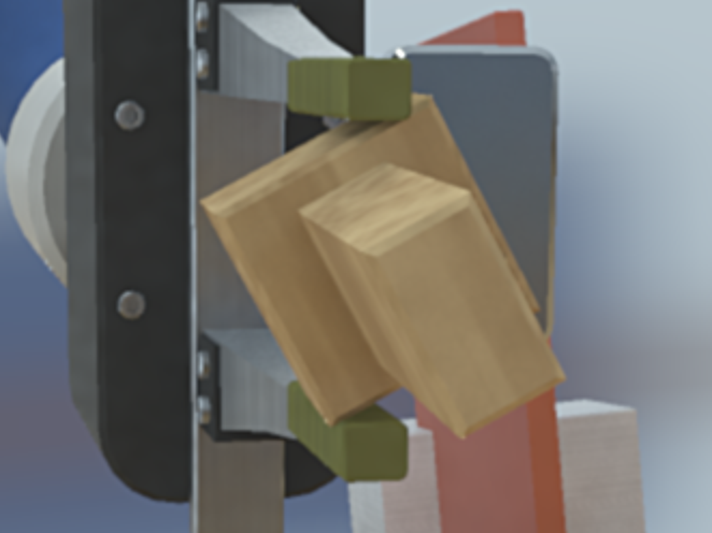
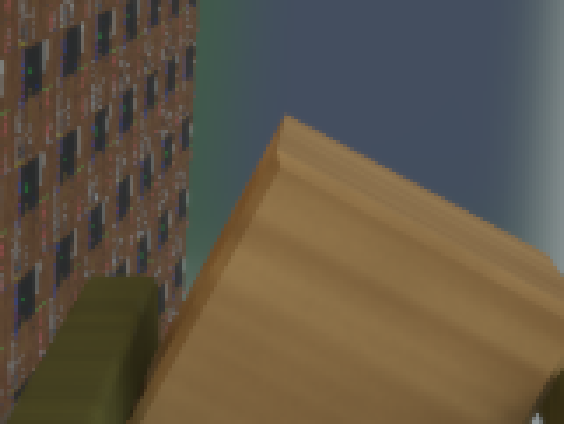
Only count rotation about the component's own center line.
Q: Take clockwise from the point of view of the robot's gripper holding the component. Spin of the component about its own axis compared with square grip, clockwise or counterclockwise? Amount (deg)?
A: 28.5° clockwise
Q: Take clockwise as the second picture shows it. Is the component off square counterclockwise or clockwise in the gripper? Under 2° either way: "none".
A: Clockwise
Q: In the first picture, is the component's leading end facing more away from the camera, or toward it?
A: Toward
